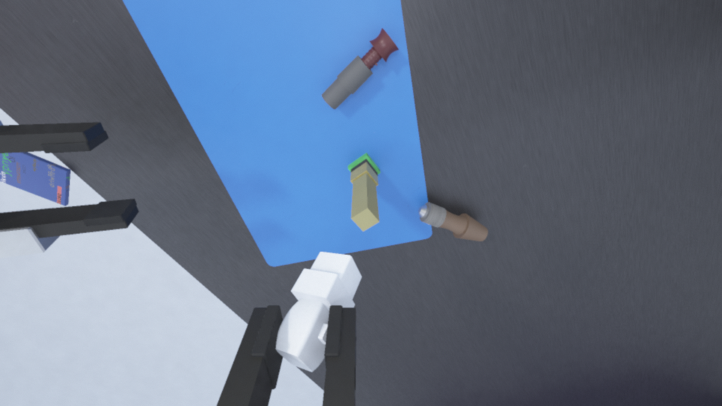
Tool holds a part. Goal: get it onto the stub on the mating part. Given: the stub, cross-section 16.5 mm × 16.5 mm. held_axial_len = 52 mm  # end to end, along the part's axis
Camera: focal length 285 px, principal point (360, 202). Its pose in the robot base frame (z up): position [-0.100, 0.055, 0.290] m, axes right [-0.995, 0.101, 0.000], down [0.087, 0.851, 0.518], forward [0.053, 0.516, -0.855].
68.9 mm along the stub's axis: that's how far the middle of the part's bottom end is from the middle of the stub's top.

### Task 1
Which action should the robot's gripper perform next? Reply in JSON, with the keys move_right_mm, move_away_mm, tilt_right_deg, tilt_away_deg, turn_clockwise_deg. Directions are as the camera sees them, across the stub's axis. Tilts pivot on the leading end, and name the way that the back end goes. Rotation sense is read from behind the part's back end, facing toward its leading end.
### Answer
{"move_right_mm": 15.2, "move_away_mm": 16.8, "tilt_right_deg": 20, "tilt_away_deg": -15, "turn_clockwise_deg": -21}
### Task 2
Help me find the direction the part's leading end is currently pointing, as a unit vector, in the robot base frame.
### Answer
[-0.38, -0.20, -0.90]
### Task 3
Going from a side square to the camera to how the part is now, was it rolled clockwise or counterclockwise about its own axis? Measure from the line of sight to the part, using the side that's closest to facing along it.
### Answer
Counterclockwise
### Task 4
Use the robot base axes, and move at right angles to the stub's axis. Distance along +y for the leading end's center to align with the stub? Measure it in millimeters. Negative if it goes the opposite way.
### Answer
18.7
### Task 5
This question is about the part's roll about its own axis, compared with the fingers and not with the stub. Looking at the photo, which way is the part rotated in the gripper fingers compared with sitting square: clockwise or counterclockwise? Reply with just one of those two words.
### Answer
counterclockwise
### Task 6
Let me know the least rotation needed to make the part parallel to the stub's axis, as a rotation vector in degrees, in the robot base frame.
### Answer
[12, -22, 0]
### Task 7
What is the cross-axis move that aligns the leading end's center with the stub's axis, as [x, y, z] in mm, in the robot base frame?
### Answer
[-12.8, 18.7, 0.0]
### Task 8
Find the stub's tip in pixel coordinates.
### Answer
(365, 220)
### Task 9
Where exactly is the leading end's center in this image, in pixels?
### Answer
(341, 264)
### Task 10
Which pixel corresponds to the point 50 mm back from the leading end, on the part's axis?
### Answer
(296, 354)
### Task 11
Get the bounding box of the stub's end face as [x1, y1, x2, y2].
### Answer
[350, 208, 379, 231]
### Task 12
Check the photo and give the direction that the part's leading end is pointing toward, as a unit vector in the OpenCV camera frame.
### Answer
[0.35, -0.67, 0.65]
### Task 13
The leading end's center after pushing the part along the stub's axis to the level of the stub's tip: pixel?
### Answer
(346, 201)
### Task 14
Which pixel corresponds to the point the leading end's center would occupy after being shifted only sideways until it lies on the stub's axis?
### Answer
(366, 286)
